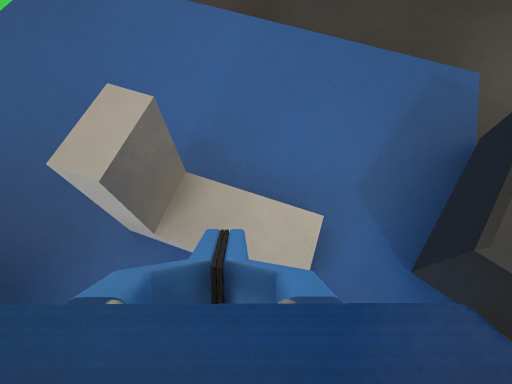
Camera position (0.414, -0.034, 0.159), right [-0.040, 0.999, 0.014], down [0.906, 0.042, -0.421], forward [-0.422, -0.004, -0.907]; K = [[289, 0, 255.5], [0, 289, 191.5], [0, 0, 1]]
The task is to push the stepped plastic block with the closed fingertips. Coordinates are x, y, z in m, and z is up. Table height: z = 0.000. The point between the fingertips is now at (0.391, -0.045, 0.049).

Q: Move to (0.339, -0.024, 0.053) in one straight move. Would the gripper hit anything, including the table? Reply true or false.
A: false

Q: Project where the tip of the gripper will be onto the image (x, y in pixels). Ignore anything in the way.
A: (280, 139)

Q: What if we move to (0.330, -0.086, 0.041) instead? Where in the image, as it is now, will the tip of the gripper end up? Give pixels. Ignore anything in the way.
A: (154, 133)

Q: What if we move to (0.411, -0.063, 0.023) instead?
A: (185, 315)

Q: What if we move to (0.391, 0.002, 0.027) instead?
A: (333, 272)

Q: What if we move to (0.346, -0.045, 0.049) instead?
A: (234, 156)

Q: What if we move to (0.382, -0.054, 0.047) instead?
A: (204, 234)

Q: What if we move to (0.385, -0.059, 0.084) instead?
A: (165, 206)

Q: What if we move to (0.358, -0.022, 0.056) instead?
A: (285, 174)
